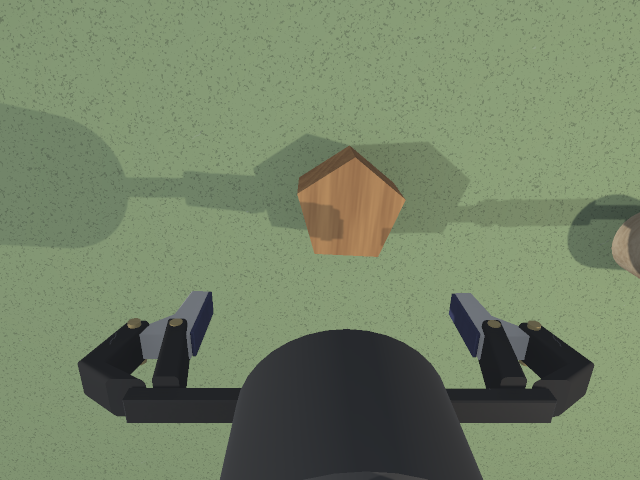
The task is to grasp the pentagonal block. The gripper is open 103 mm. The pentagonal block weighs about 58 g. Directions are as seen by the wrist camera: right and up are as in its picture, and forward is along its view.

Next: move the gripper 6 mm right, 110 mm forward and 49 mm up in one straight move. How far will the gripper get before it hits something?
About 112 mm
